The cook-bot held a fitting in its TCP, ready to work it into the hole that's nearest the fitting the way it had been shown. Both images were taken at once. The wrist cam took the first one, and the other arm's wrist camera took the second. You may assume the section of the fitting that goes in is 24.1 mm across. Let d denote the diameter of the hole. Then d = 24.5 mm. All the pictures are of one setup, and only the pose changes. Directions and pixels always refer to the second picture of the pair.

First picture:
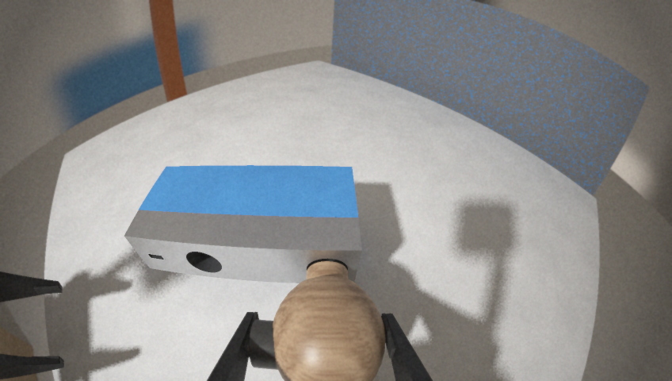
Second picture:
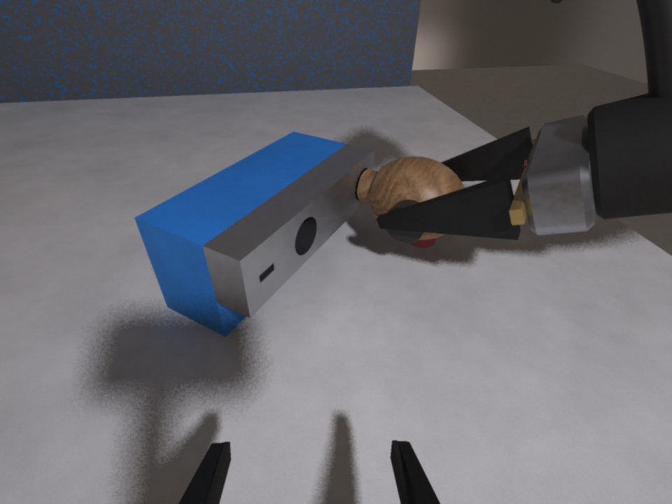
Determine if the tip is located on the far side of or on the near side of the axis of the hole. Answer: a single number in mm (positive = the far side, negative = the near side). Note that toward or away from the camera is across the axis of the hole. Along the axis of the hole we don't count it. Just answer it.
0.0
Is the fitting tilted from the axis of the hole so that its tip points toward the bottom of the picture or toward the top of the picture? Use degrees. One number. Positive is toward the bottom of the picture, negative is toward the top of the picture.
0
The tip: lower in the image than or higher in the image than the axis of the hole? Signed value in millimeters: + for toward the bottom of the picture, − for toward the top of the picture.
0.0
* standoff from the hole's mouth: 1.3 mm

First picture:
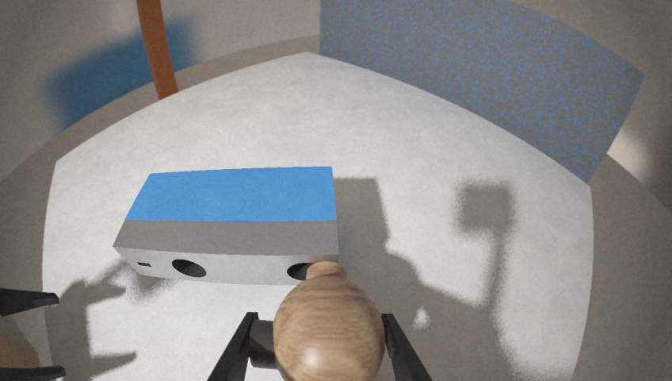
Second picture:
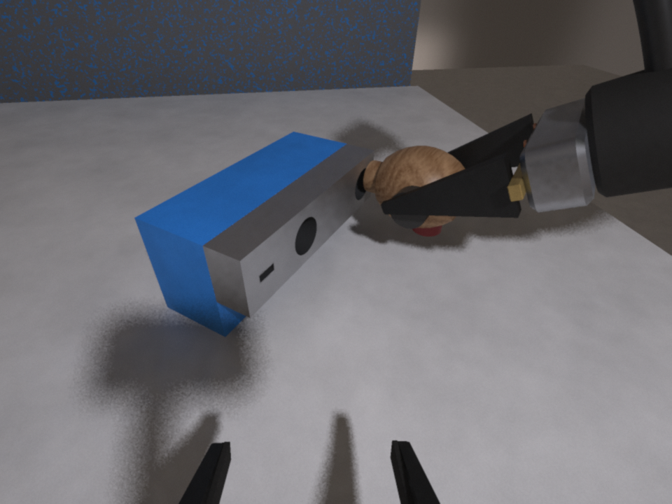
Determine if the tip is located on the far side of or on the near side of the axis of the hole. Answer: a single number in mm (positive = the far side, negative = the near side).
9.2
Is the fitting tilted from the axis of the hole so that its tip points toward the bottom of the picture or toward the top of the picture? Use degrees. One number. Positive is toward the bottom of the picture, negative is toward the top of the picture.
1
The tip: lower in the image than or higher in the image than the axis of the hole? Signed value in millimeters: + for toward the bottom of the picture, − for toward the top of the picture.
-7.7
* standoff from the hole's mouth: 0.8 mm

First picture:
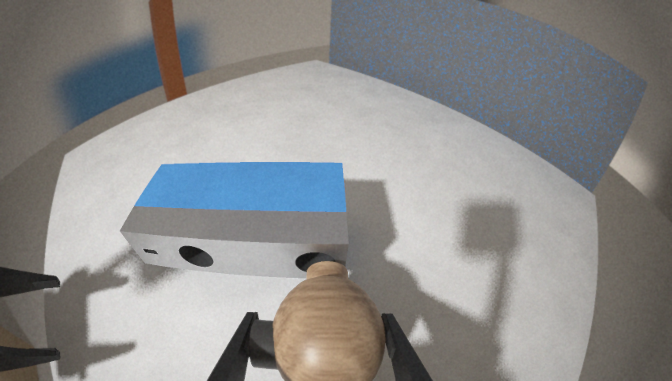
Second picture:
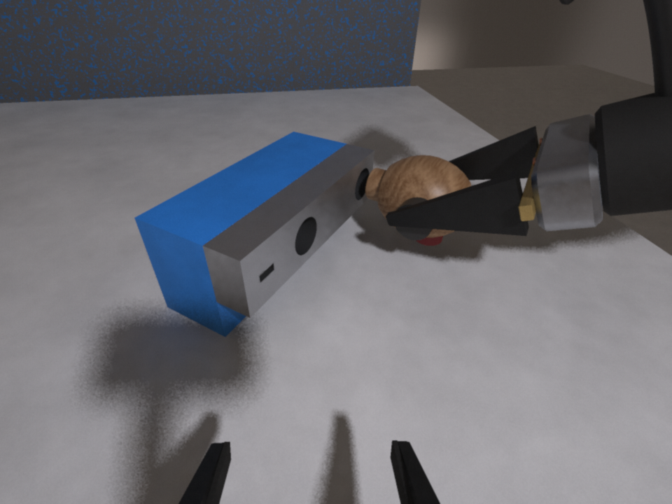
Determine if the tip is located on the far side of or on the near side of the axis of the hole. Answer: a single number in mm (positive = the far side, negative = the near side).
6.4
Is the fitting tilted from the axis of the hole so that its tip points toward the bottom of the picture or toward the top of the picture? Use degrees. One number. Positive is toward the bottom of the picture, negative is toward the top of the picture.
0
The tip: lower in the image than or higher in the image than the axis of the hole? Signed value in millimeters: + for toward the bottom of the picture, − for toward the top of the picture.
-2.6
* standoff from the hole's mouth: 4.8 mm

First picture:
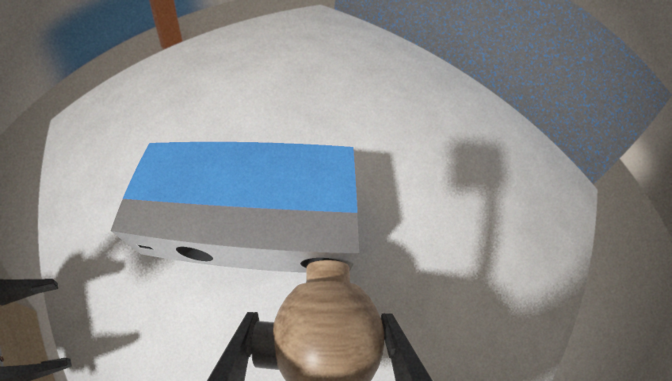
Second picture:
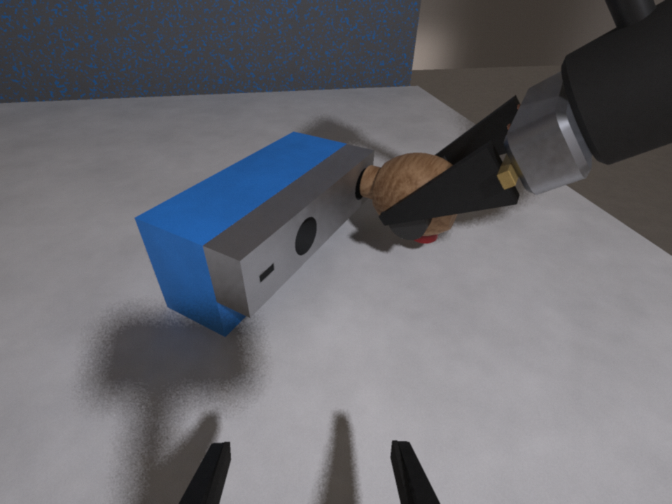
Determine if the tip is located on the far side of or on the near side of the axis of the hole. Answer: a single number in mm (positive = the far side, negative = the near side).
2.1
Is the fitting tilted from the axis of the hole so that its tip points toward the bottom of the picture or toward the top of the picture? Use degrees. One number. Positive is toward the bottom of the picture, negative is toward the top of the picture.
0
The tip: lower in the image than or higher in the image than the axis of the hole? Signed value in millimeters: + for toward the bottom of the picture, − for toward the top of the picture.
-3.3
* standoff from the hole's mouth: 1.7 mm
